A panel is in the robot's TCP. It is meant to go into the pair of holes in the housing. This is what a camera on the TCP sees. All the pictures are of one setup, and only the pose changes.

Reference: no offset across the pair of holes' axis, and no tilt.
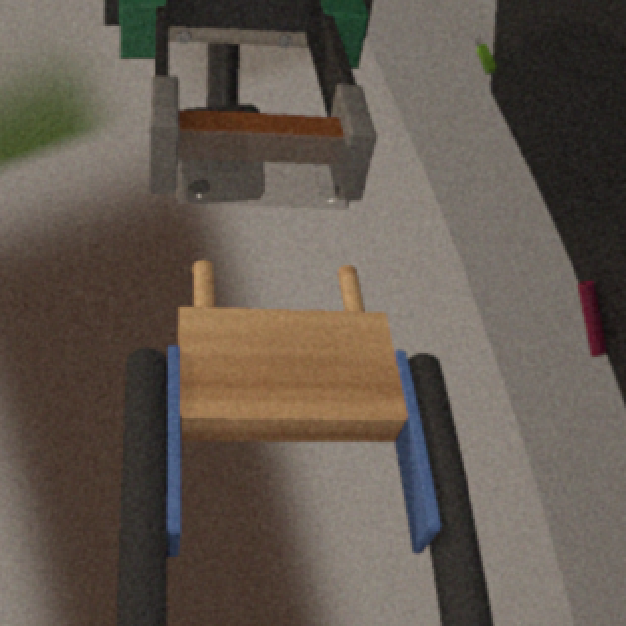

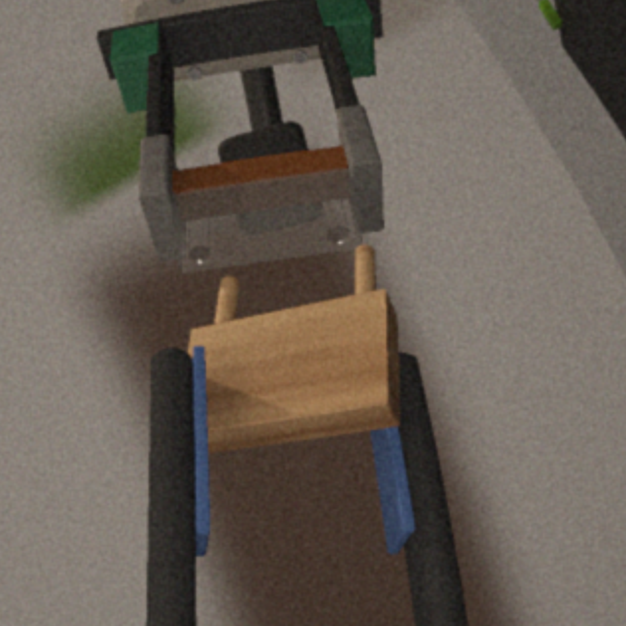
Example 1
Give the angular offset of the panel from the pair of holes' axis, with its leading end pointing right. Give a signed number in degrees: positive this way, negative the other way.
+8.6
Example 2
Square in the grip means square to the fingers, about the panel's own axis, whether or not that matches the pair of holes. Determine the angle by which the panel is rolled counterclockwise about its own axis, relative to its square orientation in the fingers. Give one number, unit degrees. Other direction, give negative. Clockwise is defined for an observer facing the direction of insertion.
+30.3
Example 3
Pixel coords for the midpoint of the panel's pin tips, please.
x=295, y=265
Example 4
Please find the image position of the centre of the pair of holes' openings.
x=269, y=244

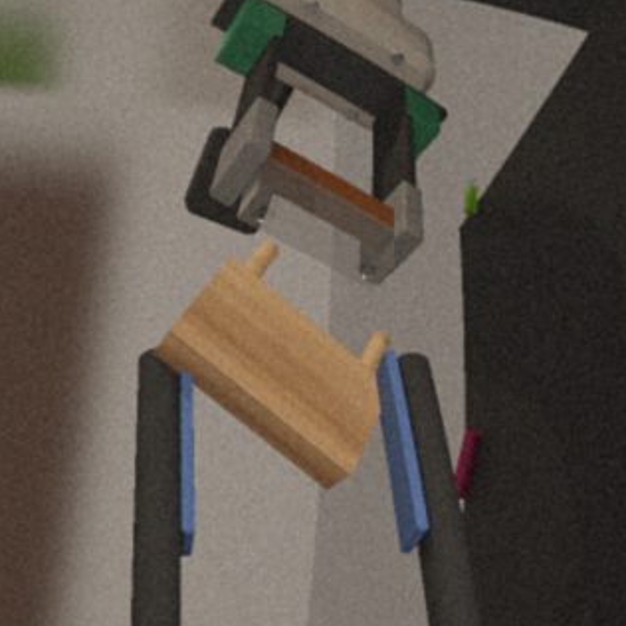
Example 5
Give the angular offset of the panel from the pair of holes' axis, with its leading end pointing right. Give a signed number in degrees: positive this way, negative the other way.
+16.0
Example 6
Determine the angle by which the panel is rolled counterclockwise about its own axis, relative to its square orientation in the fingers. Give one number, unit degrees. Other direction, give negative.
-25.8
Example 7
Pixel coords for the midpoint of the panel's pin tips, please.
x=326, y=292
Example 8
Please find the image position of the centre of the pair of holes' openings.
x=317, y=242

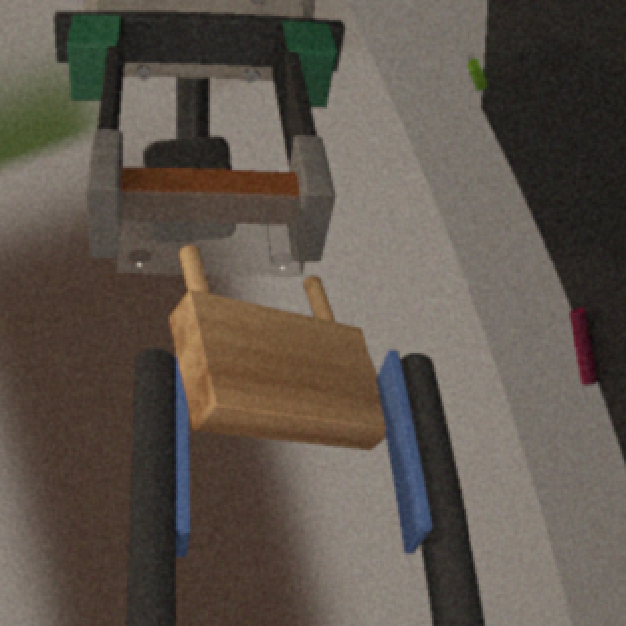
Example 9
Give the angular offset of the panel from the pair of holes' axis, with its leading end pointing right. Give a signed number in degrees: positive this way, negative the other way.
-9.1
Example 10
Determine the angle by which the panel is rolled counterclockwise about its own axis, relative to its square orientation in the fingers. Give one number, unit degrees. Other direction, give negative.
-25.5
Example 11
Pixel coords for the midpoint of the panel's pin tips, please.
x=253, y=265
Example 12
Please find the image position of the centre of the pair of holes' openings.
x=211, y=259
